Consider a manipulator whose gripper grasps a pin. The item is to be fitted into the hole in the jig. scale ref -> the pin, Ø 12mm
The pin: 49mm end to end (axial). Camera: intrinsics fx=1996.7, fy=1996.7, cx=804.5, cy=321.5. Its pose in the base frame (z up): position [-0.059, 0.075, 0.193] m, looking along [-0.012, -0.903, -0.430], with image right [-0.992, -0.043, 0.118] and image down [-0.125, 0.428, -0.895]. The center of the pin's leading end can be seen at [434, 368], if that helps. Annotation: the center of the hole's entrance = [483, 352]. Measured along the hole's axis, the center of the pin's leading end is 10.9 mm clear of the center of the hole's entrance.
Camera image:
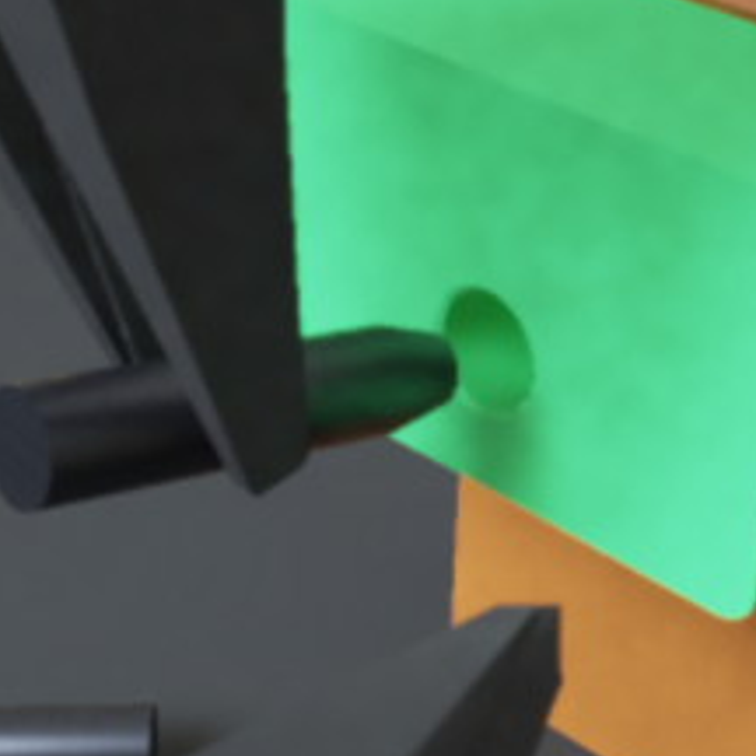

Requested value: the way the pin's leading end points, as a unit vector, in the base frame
[-0.64, -0.76, -0.13]

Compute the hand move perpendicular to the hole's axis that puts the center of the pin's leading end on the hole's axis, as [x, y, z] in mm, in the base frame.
[2.7, -1.9, -2.9]

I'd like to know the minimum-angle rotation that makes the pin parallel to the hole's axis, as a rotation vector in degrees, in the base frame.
[-6, 4, 5]

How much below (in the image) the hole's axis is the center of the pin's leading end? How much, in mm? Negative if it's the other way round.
-0.4

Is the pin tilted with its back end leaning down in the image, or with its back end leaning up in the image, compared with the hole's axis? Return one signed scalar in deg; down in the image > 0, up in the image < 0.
-9

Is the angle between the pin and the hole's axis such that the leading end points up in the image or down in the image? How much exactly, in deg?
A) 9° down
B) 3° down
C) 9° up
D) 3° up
A

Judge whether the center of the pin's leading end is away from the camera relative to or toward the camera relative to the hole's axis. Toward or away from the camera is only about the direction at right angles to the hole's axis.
toward

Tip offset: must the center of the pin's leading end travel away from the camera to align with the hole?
yes

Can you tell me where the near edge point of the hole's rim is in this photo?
[523, 336]

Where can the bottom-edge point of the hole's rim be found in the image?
[508, 412]

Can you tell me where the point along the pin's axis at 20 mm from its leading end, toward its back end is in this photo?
[280, 398]

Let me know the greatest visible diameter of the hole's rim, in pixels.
130 px

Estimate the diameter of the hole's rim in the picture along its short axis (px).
83 px

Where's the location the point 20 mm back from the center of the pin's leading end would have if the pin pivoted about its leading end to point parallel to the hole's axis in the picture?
[290, 427]

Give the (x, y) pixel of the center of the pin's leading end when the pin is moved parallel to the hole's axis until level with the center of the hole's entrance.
[505, 340]

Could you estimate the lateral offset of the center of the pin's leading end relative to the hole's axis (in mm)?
4.4 mm
